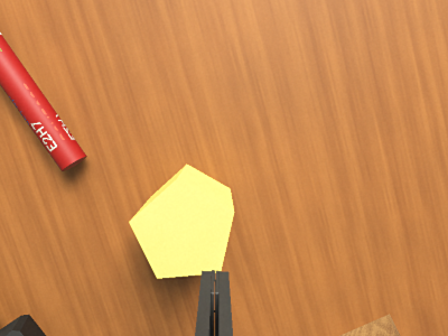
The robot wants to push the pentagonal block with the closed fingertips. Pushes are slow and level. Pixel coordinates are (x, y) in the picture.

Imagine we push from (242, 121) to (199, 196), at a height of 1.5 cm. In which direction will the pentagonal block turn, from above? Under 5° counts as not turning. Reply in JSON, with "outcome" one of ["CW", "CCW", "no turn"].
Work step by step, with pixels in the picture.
In the picture, it goes mostly down.
The center of mass is at (188, 217). Projected to the push's height, it's at (189, 213).
The push's line passes through the center of mass.
Pushing down, through the center of mass, slides it with almost no turn.
Answer: {"outcome": "no turn"}
